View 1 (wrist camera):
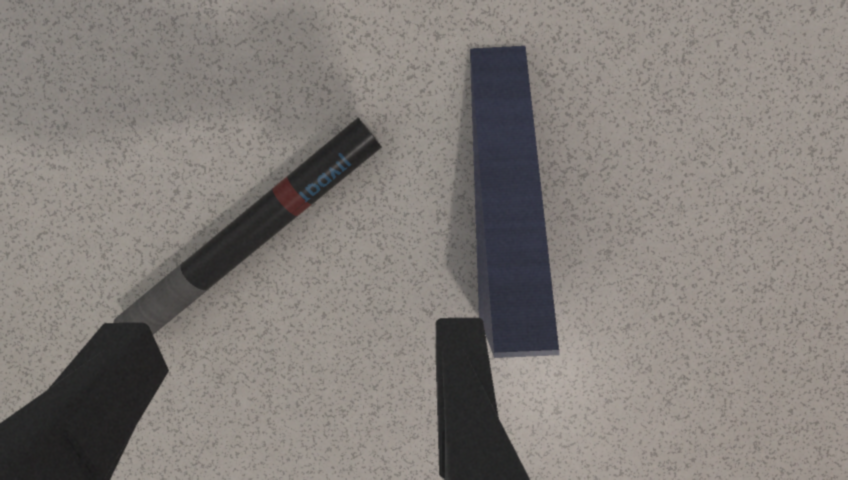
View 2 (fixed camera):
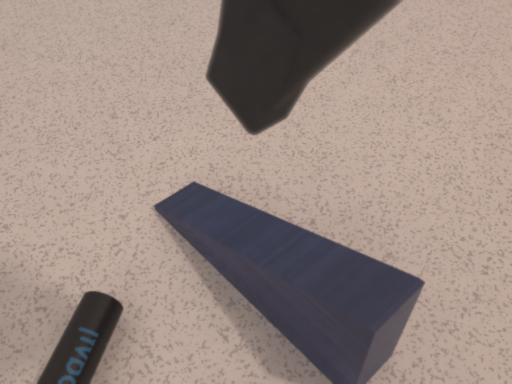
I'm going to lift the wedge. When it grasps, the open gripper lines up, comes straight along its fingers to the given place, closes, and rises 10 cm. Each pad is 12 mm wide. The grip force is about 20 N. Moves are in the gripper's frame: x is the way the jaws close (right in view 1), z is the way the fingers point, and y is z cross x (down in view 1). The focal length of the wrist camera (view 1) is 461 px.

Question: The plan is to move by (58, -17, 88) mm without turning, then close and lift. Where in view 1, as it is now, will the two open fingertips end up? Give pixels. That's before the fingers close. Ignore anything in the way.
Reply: (431, 124) and (595, 121)

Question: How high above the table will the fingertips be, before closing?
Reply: 44 mm

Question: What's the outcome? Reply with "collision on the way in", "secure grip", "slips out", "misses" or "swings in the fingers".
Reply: misses
